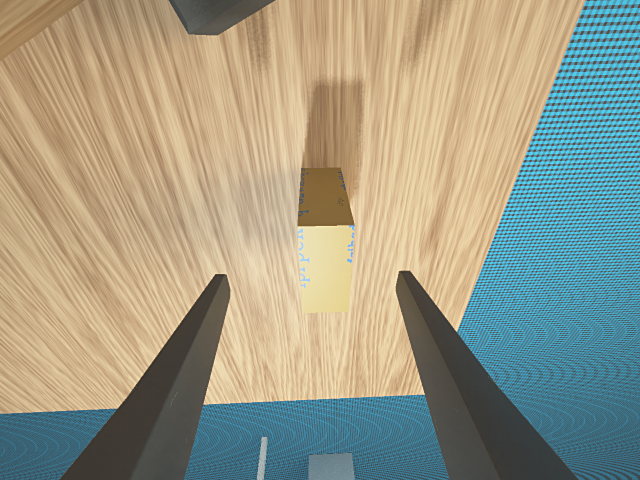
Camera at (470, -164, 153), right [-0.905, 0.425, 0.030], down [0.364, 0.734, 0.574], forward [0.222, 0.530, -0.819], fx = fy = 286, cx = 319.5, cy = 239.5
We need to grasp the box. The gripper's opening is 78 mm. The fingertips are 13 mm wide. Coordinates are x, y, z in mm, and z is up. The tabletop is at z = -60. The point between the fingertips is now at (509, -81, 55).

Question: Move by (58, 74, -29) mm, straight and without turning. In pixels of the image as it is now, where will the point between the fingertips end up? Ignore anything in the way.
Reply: (286, 346)

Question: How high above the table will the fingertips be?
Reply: 86 mm

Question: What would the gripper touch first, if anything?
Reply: Nothing

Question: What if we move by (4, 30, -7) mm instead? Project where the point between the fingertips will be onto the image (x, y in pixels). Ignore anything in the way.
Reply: (331, 310)

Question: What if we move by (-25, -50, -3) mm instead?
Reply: (315, 161)

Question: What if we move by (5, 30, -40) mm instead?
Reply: (325, 271)

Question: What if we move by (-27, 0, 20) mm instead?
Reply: (376, 294)

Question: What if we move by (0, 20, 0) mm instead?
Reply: (330, 307)

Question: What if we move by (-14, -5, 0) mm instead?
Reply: (338, 263)

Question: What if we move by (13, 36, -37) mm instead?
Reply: (319, 284)
